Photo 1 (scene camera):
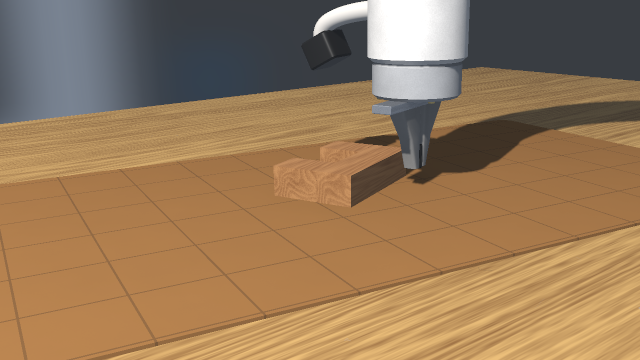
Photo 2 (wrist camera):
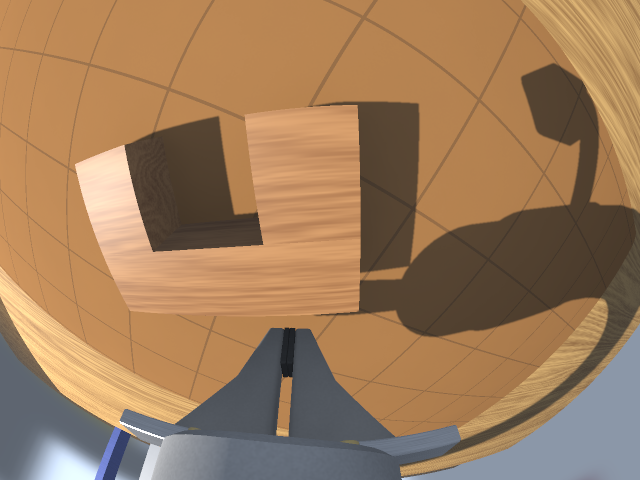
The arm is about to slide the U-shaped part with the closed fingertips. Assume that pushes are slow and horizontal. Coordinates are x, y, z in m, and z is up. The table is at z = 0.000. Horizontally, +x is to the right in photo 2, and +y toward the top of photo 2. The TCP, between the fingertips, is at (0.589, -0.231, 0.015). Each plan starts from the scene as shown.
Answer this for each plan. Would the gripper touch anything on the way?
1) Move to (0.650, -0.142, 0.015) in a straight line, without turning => Yes.
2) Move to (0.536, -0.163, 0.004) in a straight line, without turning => Yes.
